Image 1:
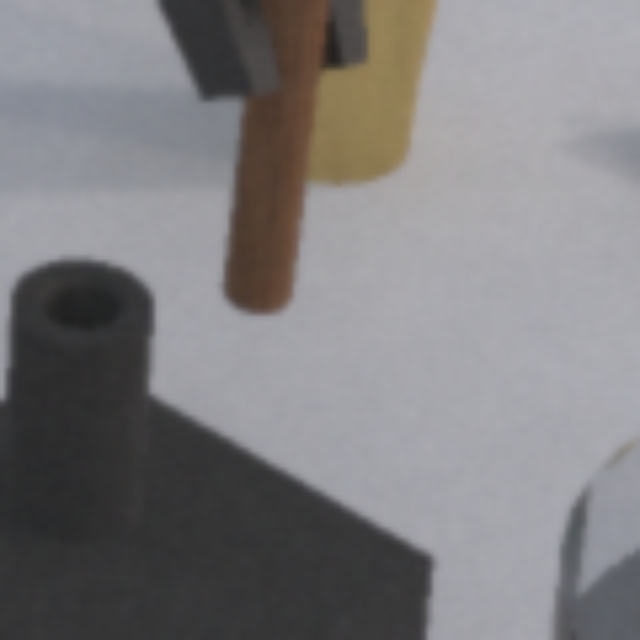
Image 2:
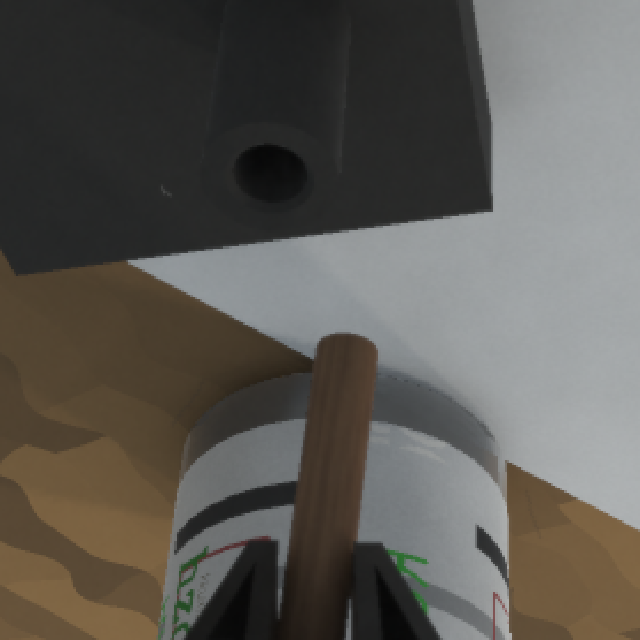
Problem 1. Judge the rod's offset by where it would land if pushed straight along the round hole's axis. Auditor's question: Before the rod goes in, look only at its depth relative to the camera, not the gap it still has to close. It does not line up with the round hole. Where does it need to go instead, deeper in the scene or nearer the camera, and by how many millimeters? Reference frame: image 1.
Deeper in the scene, 7.5 mm
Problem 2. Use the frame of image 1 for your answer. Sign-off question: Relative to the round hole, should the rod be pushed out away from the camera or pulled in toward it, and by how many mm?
Out away from the camera, 7.5 mm
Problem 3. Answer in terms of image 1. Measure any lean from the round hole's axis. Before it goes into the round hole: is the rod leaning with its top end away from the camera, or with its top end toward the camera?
toward
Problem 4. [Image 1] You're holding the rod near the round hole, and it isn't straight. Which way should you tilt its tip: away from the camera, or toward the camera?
toward
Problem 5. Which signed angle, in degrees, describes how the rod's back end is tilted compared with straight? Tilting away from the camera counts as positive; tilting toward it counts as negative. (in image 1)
-7°
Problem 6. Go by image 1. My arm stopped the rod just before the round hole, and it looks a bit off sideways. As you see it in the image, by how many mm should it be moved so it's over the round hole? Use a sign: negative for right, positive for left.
+17.7 mm
